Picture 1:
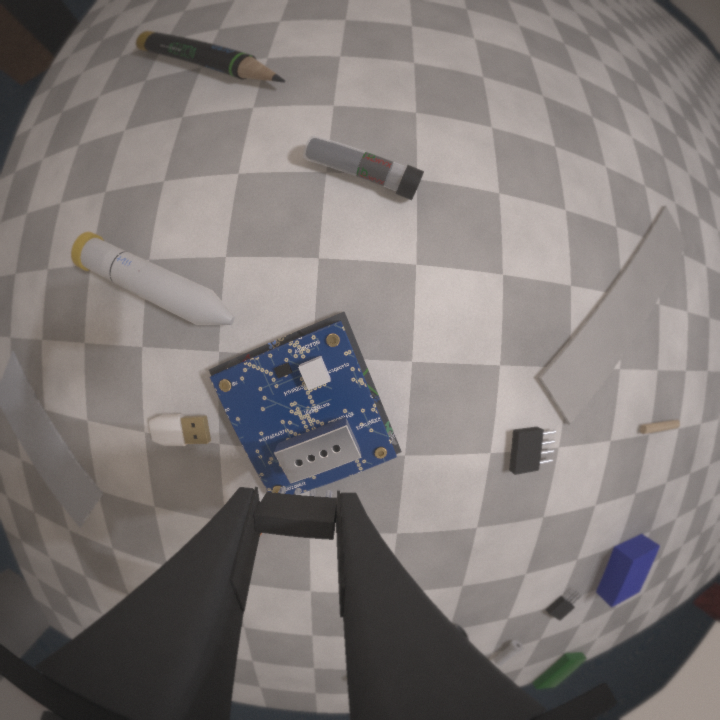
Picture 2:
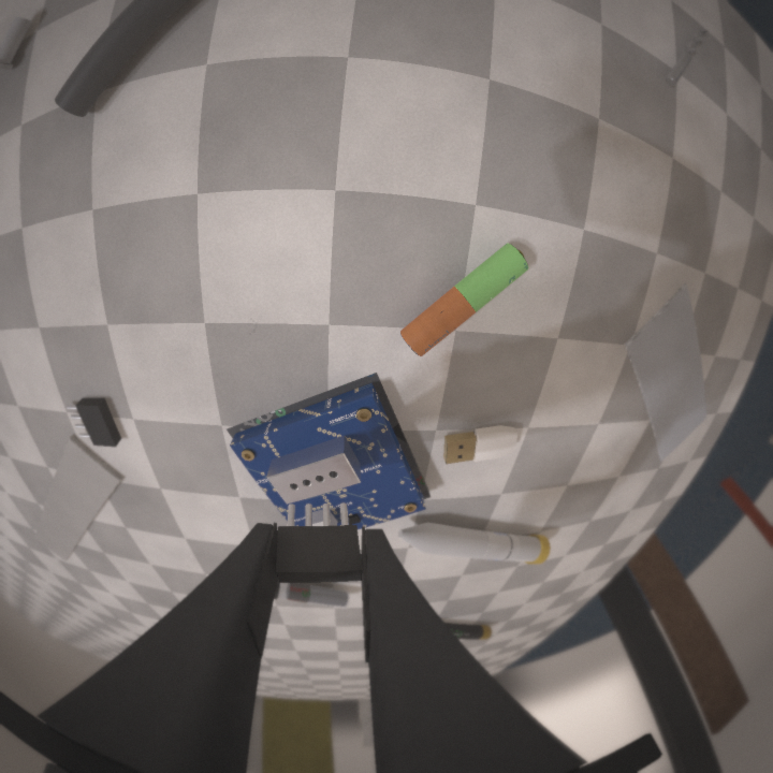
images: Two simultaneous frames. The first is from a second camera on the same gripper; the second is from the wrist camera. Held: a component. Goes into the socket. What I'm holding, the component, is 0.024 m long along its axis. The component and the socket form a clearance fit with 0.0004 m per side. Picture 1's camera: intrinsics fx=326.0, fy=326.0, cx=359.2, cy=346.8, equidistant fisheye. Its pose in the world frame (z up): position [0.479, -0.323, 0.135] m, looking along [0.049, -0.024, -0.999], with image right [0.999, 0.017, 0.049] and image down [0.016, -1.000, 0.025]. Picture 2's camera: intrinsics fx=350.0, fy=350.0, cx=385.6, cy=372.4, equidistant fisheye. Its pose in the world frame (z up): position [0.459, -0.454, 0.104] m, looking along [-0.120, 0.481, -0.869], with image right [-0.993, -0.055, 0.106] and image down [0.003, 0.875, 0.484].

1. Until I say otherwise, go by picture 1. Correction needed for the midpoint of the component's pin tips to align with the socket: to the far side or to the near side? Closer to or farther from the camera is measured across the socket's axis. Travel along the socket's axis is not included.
Near side
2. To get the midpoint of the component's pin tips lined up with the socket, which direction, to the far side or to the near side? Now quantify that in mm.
Near side, 5.8 mm
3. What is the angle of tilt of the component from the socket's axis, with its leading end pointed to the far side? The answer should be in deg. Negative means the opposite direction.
5
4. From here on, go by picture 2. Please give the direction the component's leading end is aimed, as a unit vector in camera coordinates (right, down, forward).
[-0.15, -0.51, 0.85]
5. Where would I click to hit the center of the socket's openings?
[313, 481]
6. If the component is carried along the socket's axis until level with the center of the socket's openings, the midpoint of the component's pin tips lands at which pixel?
[321, 469]
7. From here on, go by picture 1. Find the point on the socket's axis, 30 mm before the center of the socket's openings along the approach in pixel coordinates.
[313, 498]
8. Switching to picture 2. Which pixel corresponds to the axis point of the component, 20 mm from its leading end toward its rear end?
[319, 564]
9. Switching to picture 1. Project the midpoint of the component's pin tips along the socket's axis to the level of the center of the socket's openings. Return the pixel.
[309, 468]
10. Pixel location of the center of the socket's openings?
[317, 456]
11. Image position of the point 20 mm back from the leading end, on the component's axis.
[295, 520]
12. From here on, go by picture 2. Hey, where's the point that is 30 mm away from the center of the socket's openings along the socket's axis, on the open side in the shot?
[304, 552]
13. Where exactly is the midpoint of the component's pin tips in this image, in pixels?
[317, 505]
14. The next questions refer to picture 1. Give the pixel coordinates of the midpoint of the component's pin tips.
[306, 491]
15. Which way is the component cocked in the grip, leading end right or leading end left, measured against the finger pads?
Right
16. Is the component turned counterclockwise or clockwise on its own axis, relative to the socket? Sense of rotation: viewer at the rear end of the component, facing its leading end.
Clockwise
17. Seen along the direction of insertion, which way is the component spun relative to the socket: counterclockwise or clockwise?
It's spun clockwise.
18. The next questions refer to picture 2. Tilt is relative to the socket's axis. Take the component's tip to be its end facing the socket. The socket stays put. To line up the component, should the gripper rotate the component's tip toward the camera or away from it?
Rotate the tip 5° away from the camera.
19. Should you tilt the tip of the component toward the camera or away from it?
away
